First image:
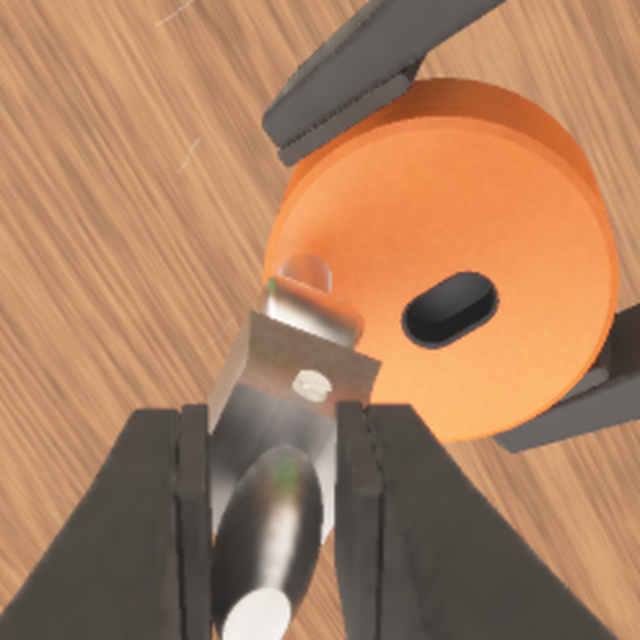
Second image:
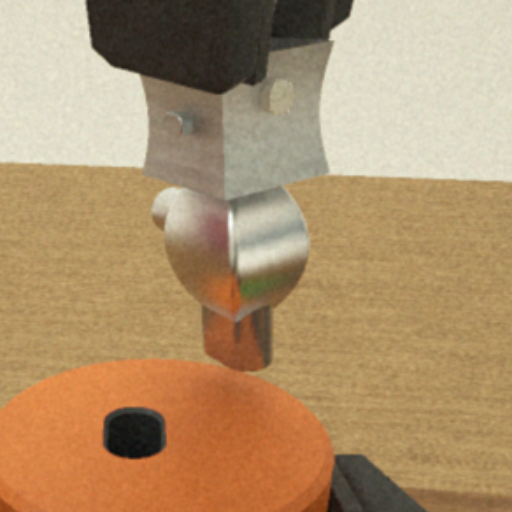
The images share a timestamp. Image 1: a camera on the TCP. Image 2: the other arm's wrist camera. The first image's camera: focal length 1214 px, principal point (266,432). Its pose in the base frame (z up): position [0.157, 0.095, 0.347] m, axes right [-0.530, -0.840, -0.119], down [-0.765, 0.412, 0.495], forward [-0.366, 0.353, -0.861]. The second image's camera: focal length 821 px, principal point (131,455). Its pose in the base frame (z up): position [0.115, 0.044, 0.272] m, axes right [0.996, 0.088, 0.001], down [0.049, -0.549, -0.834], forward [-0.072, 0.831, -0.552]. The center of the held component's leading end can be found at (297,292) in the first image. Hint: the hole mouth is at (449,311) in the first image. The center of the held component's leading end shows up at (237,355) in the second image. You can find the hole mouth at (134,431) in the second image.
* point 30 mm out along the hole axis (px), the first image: (447,456)
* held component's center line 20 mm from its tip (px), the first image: (284,396)
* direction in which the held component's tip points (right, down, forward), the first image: [0.08, -0.57, 0.82]
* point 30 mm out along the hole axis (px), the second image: (135,140)
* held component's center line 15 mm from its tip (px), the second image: (234,228)
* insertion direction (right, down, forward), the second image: [0.00, 0.84, 0.54]
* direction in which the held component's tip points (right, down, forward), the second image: [0.09, 0.84, 0.53]
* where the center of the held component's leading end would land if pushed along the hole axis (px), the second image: (235,384)
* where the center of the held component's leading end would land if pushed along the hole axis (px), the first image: (300,278)
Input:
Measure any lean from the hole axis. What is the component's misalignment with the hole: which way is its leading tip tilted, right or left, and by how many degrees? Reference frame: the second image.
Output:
Right, 5 degrees
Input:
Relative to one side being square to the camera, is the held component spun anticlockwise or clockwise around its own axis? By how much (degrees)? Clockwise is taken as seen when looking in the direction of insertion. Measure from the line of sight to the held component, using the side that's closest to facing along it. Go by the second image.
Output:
35 degrees anticlockwise
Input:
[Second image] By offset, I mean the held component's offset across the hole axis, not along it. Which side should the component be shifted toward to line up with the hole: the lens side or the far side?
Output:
the lens side
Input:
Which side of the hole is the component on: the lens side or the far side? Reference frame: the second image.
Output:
the far side
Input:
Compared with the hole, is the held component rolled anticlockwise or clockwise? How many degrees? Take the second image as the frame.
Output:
30 degrees anticlockwise
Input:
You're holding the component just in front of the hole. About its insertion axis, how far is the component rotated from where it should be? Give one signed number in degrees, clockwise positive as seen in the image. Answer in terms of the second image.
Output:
-30°
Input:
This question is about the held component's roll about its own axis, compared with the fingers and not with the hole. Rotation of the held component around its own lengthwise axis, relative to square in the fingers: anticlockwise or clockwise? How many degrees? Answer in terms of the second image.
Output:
23 degrees clockwise
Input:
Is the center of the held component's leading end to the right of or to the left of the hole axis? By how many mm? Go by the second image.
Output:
11.2 mm right
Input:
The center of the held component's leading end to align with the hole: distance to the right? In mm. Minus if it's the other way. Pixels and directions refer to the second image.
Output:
-11.2
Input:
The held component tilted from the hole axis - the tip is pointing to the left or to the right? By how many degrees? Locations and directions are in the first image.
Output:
3 degrees left
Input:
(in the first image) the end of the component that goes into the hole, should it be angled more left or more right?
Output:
right
